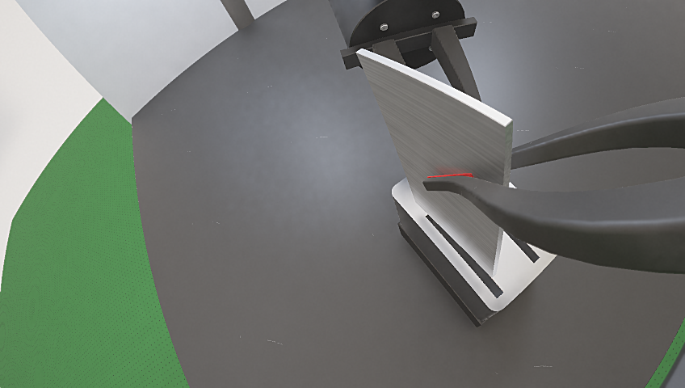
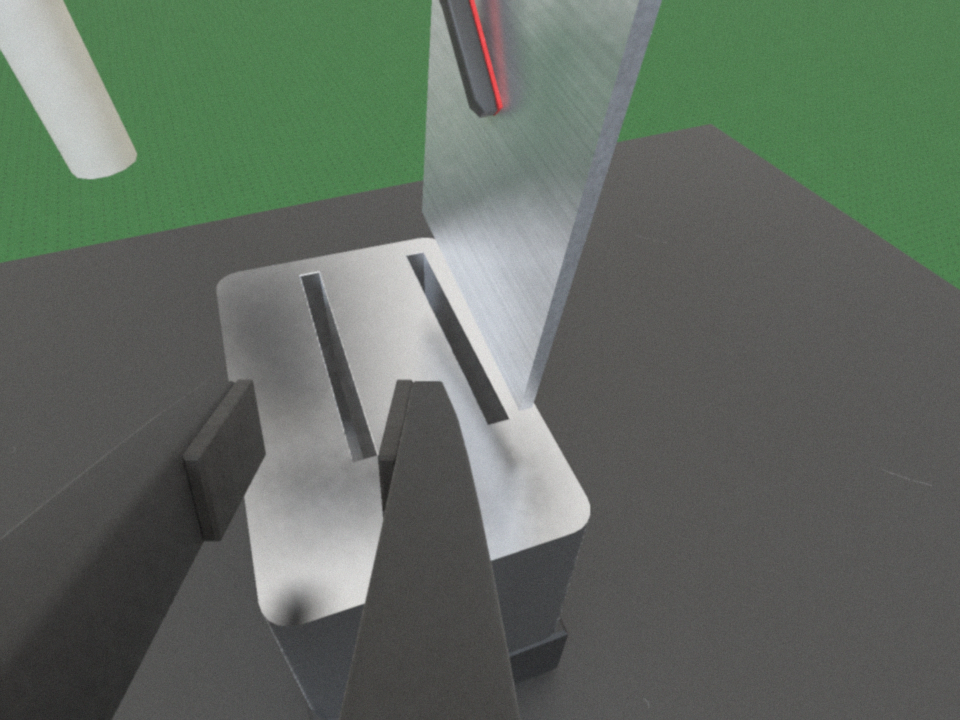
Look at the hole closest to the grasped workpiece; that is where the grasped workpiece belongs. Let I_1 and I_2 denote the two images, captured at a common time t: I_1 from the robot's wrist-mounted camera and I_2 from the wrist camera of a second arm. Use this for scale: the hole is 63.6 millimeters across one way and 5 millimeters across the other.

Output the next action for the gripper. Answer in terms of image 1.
Tilt the grasped workpiece's top 7° right and 4° to the near side, pivoting on its bottom. Shift the grasped workpiece 7 mm right and 4 mm to the near side. Then slide it straight in.

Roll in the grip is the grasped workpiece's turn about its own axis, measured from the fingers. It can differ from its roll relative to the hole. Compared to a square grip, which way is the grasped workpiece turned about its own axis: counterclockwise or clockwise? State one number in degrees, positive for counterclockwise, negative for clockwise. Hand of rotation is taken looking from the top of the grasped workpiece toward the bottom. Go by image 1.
0
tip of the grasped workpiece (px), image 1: [453, 235]
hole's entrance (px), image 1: [463, 252]
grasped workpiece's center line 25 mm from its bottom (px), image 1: [449, 211]
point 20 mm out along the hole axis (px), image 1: [466, 240]
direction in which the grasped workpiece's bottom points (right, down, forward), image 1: [0.38, 0.55, 0.74]
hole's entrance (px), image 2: [451, 326]
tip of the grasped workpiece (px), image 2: [470, 299]
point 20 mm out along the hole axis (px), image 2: [451, 260]
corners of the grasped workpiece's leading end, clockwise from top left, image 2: [421, 212], [432, 210], [531, 408], [519, 411]
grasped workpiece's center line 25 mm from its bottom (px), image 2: [483, 211]
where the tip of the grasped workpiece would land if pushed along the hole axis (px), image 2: [469, 345]
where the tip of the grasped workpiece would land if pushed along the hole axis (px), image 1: [452, 244]

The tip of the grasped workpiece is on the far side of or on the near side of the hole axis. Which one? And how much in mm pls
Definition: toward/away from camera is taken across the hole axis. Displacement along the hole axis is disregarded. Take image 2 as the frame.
7 mm to the near side

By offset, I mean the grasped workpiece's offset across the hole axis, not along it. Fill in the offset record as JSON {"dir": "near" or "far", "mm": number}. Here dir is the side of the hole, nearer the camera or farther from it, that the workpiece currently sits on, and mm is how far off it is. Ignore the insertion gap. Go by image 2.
{"dir": "near", "mm": 7}
